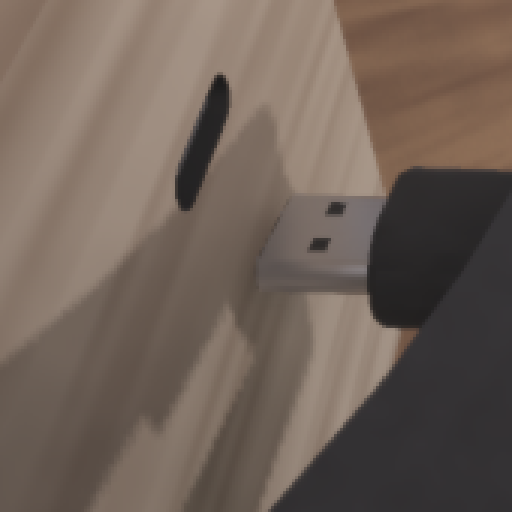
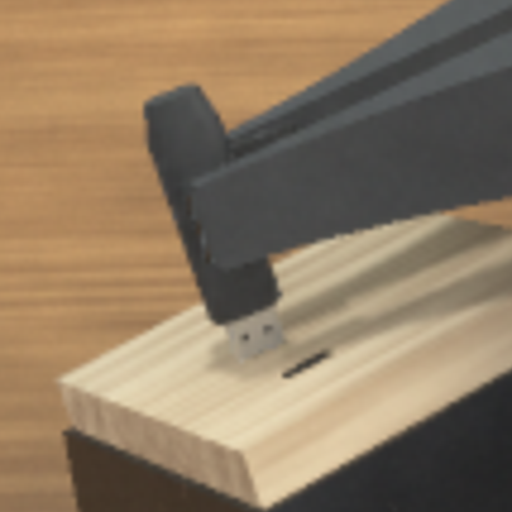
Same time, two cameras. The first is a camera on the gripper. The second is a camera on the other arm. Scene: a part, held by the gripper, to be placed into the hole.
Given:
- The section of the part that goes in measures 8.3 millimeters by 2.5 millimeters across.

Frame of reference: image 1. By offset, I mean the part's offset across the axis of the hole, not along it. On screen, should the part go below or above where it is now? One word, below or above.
above
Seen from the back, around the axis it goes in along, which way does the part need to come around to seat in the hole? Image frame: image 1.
Counterclockwise
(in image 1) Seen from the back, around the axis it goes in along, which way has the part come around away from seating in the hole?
Clockwise
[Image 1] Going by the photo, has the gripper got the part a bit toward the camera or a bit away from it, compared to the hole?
A bit away from the camera, 9.5 mm.
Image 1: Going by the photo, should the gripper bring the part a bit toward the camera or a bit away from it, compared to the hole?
A bit toward the camera, 9.5 mm.
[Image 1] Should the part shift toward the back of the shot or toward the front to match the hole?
Toward the front
